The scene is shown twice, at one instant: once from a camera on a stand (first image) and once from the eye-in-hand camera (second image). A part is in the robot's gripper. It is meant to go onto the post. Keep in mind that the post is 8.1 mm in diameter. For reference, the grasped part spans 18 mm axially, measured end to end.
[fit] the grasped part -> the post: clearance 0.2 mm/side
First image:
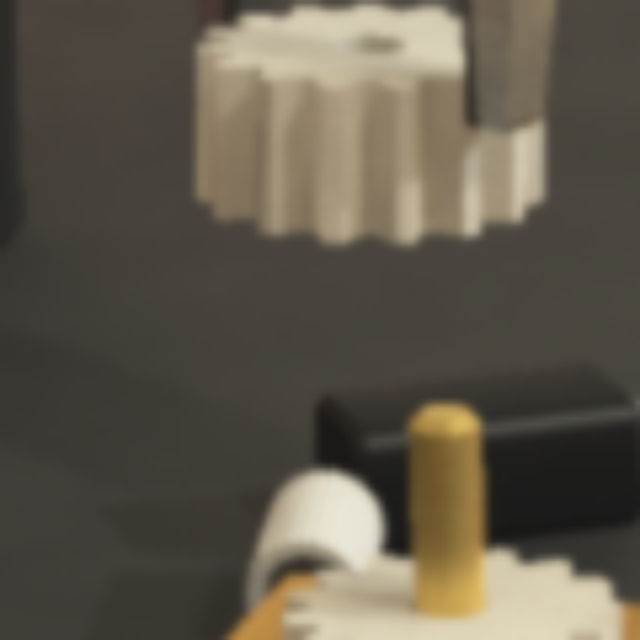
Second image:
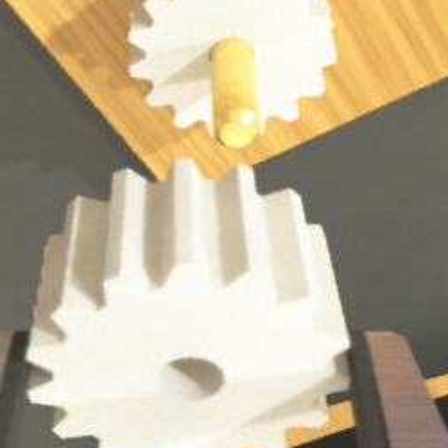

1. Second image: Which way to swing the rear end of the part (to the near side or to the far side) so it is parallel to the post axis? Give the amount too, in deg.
0.7° to the far side

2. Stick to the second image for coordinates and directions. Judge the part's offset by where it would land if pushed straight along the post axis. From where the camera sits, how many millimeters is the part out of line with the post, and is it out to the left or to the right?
8.1 mm, to the left

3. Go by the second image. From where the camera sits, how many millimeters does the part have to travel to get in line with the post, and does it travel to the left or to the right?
8.1 mm, to the right

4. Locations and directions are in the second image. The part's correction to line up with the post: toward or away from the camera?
Toward

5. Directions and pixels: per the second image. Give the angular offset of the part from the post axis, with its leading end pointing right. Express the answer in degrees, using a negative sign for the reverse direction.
-1.9

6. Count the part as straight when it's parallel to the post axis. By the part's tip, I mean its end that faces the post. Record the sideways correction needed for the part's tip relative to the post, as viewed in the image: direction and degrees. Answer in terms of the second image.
Right, 1.9°

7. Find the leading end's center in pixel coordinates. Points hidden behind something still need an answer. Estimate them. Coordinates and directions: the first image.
(368, 194)

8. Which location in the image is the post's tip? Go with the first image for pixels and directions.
(444, 411)

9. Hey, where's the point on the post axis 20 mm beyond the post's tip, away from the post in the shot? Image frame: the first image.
(438, 241)

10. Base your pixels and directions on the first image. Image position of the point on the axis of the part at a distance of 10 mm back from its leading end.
(368, 110)

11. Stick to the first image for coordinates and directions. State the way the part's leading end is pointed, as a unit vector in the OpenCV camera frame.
[0.01, 0.99, 0.15]

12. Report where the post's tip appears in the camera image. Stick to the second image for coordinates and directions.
(237, 134)

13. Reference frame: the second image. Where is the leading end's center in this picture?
(186, 267)

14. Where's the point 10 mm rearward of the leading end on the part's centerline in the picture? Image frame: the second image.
(188, 326)

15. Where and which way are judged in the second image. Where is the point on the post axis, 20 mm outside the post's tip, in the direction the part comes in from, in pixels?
(243, 224)

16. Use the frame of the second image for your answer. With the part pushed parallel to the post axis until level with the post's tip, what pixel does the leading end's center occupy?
(188, 150)

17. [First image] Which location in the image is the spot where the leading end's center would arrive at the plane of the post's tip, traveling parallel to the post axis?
(375, 403)

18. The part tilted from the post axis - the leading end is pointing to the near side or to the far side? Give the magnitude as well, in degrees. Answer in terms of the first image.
0.9° to the far side
